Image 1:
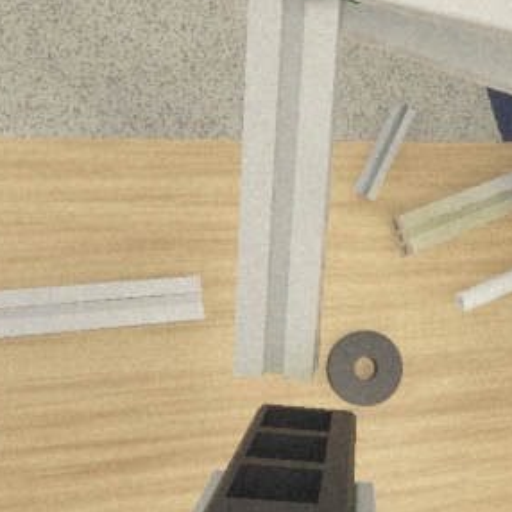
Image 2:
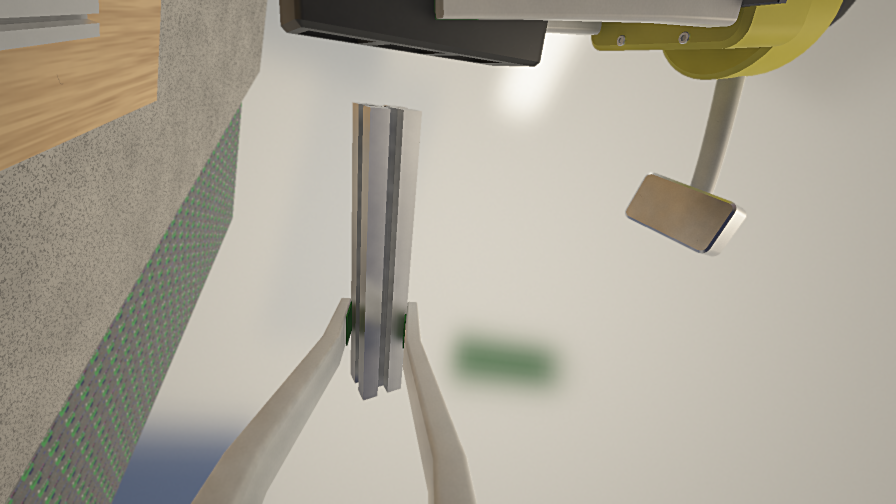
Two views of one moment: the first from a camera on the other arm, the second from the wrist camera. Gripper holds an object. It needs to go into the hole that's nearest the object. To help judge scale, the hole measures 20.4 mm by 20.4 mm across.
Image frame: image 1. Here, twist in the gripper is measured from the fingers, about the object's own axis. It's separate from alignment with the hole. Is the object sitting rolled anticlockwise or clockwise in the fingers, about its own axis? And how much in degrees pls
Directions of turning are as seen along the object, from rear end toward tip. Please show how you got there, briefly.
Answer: Across its tip, its midline runs from (240, 366) to (315, 373)
Square in the fingers, that would run from (241, 370) to (312, 369)
So it's rolled about 27° clockwise
Answer: 27° clockwise

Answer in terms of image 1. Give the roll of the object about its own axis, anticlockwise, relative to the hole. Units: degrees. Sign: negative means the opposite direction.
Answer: -1

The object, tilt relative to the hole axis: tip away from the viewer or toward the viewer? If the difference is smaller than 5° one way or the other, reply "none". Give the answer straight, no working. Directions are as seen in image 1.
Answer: none

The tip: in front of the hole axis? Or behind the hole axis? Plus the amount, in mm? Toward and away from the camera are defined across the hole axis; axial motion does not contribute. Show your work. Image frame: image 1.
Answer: Image 1: tip at (278, 369), hole at (288, 446)
Image 2: tip at (386, 106), hole at (407, 49)
Let g be the gap along the axis, d the offset away from image 1's camera, and s the offset to the right in image 1
s ≈ -4.1 mm
In image 1 it looks 20.5 mm out along the axis: 0.94 g + 0.34 d = 20.5
In image 2 it looks -6.5 mm across the axis (right is positive): -0.95 d + 0.3 s = -6.5
Solving: g = 19.8 mm, d = 5.5 mm
Answer: 5.5 mm behind
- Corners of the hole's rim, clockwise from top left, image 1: (256, 431), (328, 437), (324, 463), (244, 456)
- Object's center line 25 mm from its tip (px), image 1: (283, 276)
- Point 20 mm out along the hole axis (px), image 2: (403, 109)
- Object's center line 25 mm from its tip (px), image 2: (383, 172)
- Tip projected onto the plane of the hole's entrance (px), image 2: (389, 47)
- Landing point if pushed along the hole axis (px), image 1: (274, 438)

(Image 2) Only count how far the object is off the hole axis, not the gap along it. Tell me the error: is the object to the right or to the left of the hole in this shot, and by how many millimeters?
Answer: To the left, 6.4 millimeters

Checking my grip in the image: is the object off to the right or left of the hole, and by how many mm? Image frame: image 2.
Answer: Left, 6.4 mm
